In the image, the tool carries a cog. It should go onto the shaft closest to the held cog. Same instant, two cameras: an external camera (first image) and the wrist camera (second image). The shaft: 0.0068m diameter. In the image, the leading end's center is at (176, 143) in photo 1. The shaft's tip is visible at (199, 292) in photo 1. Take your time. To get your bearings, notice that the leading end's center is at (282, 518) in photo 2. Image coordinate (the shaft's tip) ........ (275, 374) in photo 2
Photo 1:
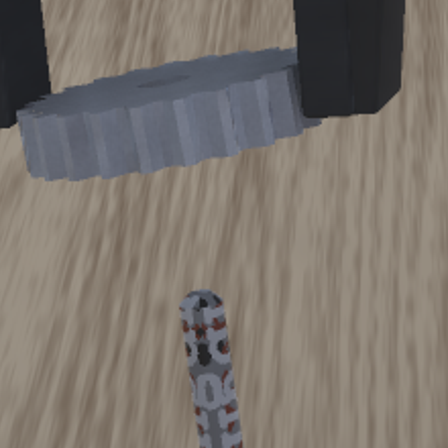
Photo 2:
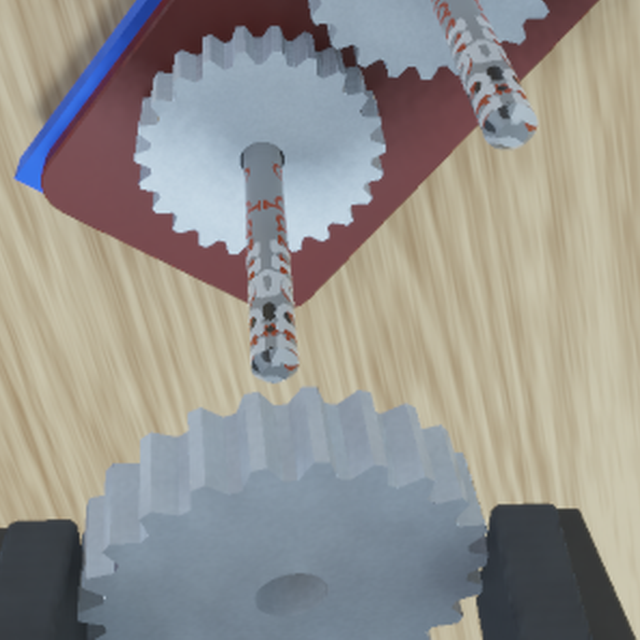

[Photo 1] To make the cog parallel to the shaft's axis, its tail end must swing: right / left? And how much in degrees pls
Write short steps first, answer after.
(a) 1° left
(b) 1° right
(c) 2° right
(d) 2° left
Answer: Leading end at (176, 143)
10 mm back along its center line: (164, 78)
If it were straight, that would be at (167, 78)
The difference has a component of 3.0 px left
At about 6.74 px/mm, that's 3.0 / 6.74 = 0.4 mm
Its tail end leans asin(0.4 / 10) = 2° that way, so its leading end points right
=> c
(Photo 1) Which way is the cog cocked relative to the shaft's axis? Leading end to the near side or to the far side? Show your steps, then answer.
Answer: Leading end at (176, 143)
10 mm back along its center line: (164, 78)
If it were straight, that would be at (167, 78)
The difference has a component of 0.4 px to the far side
At about 1.1 px/mm, that's 0.4 / 1.1 = 0.4 mm
Its tail end leans asin(0.4 / 10) = 2° that way, so its leading end points to the near side
=> Near side
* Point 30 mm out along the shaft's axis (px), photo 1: (172, 102)
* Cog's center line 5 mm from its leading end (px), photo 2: (287, 557)
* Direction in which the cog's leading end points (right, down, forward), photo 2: [-0.17, -0.56, 0.81]
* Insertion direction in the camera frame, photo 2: [-0.11, -0.54, 0.83]
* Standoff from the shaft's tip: 24.1 mm
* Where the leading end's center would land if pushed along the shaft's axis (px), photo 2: (273, 366)
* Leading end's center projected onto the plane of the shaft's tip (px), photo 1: (198, 295)
